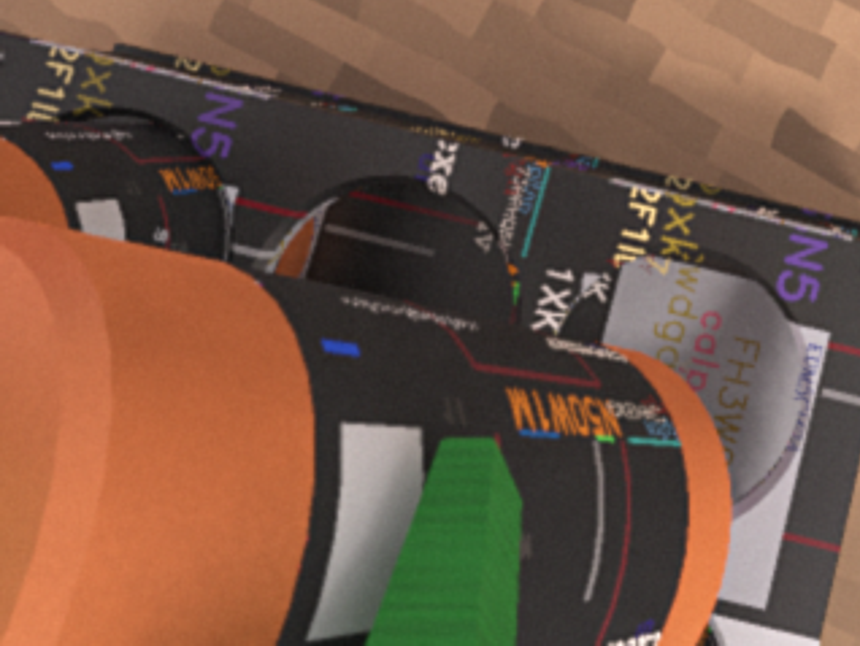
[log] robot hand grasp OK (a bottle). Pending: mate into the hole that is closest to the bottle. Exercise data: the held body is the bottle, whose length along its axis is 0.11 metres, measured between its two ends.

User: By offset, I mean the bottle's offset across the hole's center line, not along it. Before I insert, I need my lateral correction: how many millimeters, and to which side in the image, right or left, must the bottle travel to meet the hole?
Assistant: 3.7 mm, right
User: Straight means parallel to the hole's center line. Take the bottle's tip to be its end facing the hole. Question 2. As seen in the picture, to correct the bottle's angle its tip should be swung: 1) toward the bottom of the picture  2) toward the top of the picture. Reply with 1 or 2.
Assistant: 2
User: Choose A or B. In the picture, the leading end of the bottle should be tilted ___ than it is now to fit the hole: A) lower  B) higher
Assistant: B
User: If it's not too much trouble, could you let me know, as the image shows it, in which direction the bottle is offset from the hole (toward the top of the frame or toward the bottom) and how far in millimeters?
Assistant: Toward the bottom of the frame, 7.4 mm
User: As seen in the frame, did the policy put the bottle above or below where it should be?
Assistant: Below
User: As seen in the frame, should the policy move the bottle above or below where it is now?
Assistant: Above
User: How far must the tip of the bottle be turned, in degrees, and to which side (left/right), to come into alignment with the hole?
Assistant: 20.9 degrees, left
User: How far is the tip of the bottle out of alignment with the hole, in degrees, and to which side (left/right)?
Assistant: 20.9 degrees, right
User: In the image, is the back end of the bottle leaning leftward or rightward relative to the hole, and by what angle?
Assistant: Leftward, 20.9°
